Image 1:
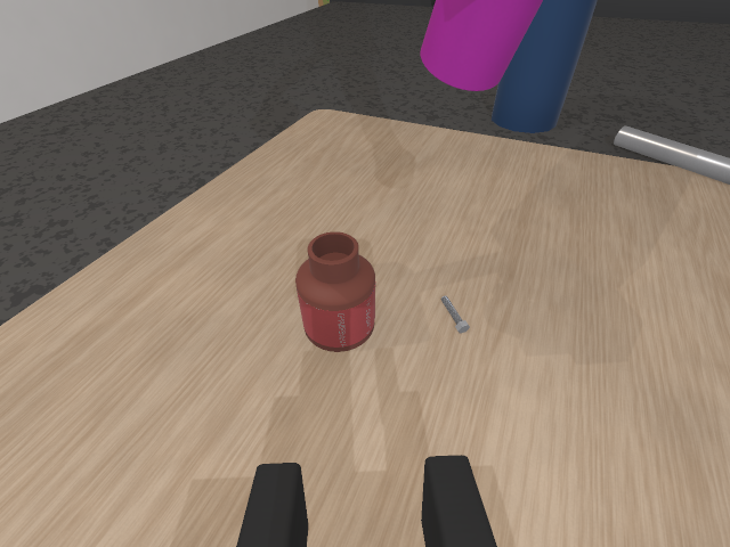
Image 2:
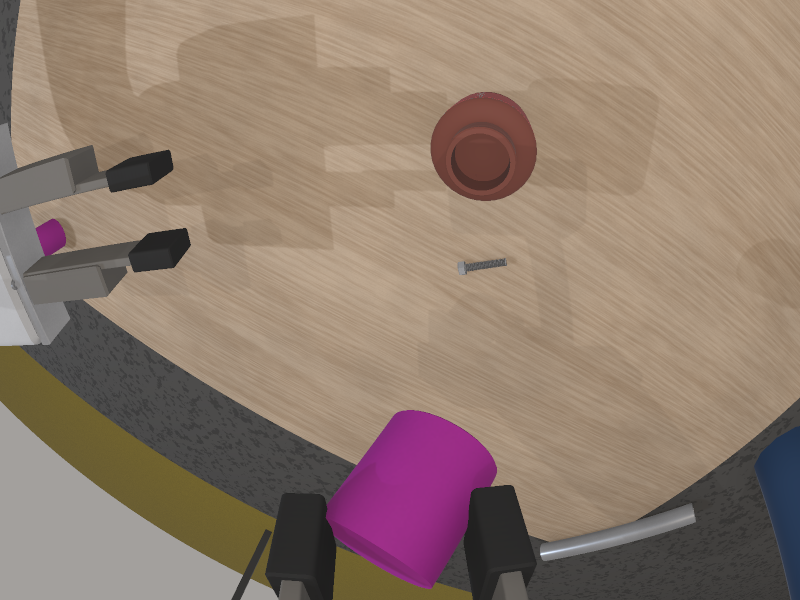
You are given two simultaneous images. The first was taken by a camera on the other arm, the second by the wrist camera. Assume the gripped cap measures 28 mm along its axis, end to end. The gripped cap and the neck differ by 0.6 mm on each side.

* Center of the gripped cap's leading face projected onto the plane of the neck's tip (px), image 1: [433, 243]
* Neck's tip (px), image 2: [480, 162]
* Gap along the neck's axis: 71.7 mm
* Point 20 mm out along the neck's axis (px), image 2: [476, 179]
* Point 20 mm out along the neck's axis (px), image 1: [329, 208]
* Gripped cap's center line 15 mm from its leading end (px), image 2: [407, 503]

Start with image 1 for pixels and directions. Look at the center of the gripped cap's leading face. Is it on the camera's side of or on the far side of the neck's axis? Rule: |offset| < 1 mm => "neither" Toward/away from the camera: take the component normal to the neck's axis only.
Far side
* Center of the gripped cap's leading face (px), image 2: [442, 448]

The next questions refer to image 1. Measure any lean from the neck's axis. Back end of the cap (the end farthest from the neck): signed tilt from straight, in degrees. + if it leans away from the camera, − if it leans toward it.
-18°

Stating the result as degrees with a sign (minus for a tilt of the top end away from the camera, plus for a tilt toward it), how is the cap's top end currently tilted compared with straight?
+18°

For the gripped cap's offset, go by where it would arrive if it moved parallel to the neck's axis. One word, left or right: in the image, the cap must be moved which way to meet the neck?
left

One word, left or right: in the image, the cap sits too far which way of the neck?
right
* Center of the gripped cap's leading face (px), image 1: [461, 63]
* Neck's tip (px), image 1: [333, 246]
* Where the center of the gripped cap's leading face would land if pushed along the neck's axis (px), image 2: [473, 286]

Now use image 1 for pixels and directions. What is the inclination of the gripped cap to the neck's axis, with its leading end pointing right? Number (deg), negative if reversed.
-11

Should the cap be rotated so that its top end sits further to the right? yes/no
no

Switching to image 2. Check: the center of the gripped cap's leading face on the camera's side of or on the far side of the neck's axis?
Far side

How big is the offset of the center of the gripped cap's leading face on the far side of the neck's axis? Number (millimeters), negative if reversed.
+44.0
